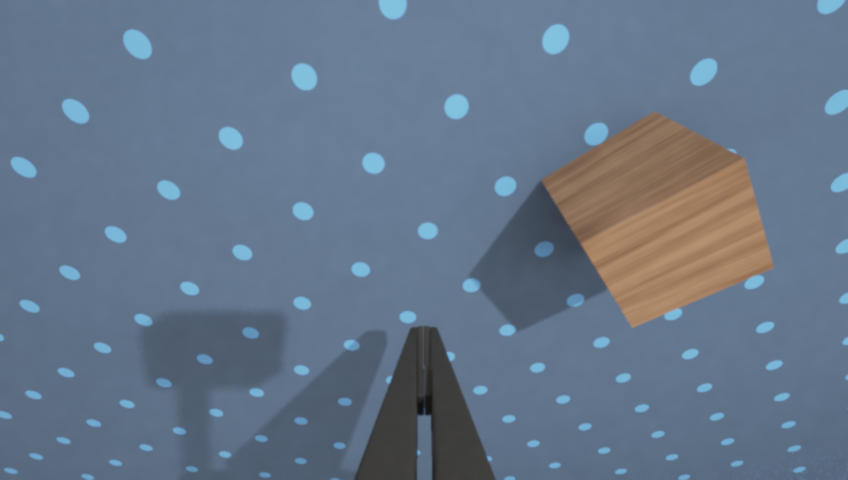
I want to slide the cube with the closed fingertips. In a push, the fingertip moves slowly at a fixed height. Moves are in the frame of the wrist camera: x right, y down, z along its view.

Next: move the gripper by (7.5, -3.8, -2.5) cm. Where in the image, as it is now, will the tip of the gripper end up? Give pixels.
(649, 241)

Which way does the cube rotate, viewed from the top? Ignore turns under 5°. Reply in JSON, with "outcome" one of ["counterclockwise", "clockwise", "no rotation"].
{"outcome": "clockwise"}
